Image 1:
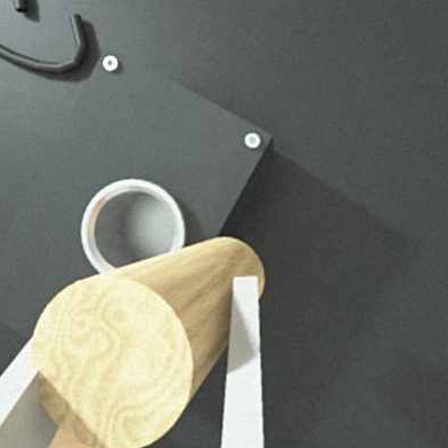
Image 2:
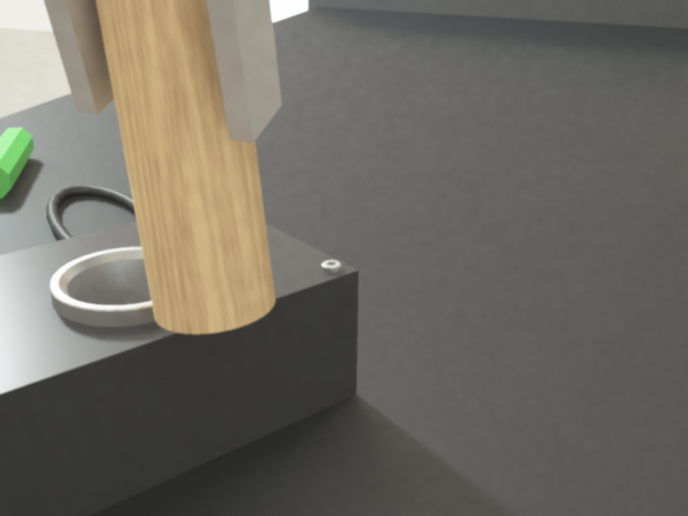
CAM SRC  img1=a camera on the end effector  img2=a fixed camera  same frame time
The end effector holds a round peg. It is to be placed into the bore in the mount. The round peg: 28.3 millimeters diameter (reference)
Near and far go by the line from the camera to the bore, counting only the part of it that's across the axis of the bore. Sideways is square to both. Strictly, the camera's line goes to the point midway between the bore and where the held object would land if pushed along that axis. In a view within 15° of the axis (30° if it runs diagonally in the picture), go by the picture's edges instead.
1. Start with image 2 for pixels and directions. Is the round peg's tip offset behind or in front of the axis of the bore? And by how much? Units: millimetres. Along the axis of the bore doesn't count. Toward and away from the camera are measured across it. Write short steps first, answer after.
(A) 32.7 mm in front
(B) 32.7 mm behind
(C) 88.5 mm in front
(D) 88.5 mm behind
Image 2: tip at (215, 306), bore at (127, 275)
Image 1: tip at (224, 277), bore at (132, 232)
Let g be the gap along the axis, d the offset away from image 2's camera, and s the offset to the right in image 2
s ≈ 20.9 mm
In image 2 it looks -9.3 mm out along the axis: 0.91 g + 0.41 d - 0.02 s = -9.3
In image 1 it looks 22.1 mm across the axis (down is positive): -0.92 d - 0.38 s = 22.1
Solving: g = 5.0 mm, d = -32.7 mm
=> A

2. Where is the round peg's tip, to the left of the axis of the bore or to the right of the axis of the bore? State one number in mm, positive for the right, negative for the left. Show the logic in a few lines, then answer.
Tip at (215, 306), bore at (127, 275)
Gap along the axis ≈ 5.0 mm
Pushed straight in, it lands at (216, 325)
Its miss has a component of 84.7 px to the right
Scale that way ≈ 4.05 px/mm
Offset = 84.7 / 4.05 = 20.9 mm
=> 20.9

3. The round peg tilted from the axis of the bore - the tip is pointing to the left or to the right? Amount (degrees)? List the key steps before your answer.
Tip at (215, 306)
50 mm back along its center line: (182, 94)
If it were straight, that would be at (203, 96)
The difference has a component of 20.0 px to the left
At about 4.75 px/mm, that's 20.0 / 4.75 = 4.2 mm
Its tail end leans asin(4.2 / 50) = 5° that way, so its tip points to the right
=> 5° right
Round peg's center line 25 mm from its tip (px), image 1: (204, 292)
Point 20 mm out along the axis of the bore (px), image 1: (109, 236)
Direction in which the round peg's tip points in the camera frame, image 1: [0.17, 0.01, 0.99]
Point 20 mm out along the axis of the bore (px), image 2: (119, 205)
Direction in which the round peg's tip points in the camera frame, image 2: [0.09, 0.93, 0.36]
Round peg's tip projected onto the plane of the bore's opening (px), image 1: (226, 274)

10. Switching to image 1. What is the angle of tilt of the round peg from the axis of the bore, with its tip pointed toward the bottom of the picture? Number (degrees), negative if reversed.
3
